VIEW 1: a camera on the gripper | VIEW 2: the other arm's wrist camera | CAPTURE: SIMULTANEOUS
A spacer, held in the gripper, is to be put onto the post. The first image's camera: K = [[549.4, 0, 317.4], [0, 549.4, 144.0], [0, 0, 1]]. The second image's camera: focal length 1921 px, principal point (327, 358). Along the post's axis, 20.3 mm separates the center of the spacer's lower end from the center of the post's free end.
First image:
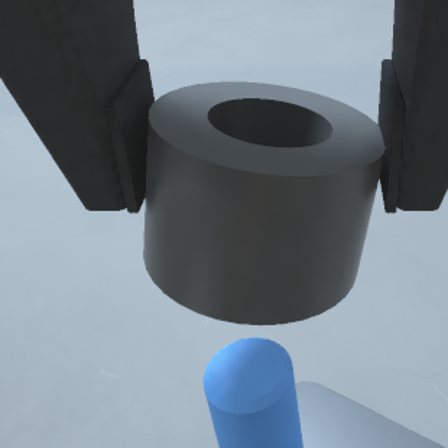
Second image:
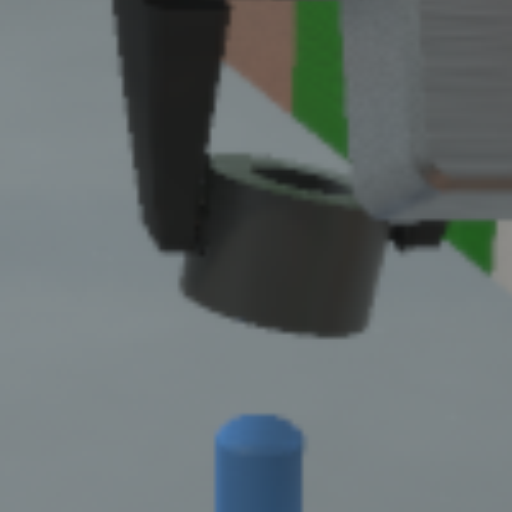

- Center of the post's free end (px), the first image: (247, 367)
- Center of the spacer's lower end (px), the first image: (253, 251)
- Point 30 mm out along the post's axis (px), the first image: (219, 219)
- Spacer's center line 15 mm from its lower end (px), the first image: (265, 163)
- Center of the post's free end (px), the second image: (260, 430)
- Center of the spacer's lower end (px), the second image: (273, 306)
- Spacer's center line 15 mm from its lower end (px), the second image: (292, 219)
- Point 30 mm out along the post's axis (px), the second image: (264, 263)
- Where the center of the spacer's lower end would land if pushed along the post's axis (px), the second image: (270, 416)
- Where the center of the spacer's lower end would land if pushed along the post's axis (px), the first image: (268, 344)
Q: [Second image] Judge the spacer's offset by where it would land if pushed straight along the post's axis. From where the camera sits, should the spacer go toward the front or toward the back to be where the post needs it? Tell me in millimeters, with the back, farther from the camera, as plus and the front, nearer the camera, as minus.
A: -5.2 mm
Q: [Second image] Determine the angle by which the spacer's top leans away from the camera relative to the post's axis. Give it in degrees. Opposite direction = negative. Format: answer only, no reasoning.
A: 9
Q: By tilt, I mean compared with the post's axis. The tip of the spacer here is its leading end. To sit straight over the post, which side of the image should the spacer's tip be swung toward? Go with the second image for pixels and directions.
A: Right
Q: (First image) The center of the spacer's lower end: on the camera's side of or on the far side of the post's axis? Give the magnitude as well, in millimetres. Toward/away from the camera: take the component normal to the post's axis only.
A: 3.7 mm to the far side
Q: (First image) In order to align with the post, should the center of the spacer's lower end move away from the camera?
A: No
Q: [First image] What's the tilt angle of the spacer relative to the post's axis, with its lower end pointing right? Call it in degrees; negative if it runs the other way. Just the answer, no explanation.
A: -14
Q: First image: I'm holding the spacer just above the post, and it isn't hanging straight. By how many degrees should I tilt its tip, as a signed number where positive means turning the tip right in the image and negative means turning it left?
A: 14°
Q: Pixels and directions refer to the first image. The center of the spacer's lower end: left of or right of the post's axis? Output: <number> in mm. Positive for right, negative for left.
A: 4.0
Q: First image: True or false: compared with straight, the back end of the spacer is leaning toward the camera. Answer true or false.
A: false
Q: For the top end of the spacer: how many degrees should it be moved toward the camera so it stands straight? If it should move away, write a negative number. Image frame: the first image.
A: +2°
